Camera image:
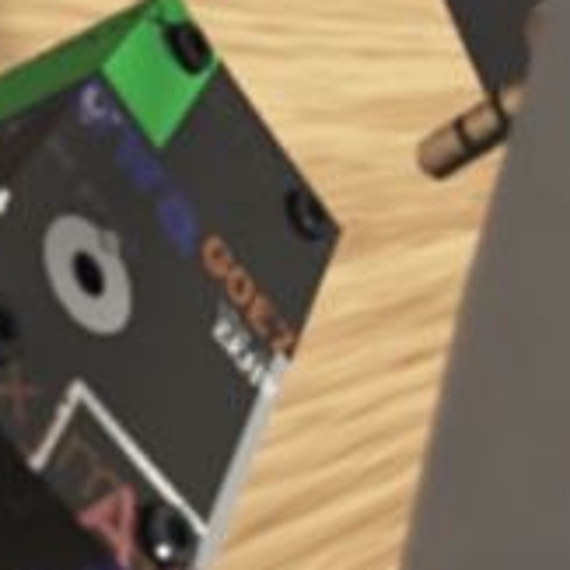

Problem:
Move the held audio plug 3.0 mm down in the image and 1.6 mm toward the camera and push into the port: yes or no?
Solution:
No. That move goes the wrong way. Swing the held audio plug's rear end 6 degrees down in the image and 7 degrees away from the camera, pivoting on its tip. Move the held audio plug 3.0 mm up in the image and 1.6 mm toward the camera. Then slide it straight in.
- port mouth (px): x=88, y=274
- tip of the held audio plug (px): x=426, y=163
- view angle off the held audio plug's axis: 60 degrees
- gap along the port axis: 30.7 mm
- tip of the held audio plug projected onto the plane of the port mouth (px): x=114, y=303
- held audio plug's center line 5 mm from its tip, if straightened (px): x=484, y=136
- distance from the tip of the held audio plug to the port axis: 3.3 mm
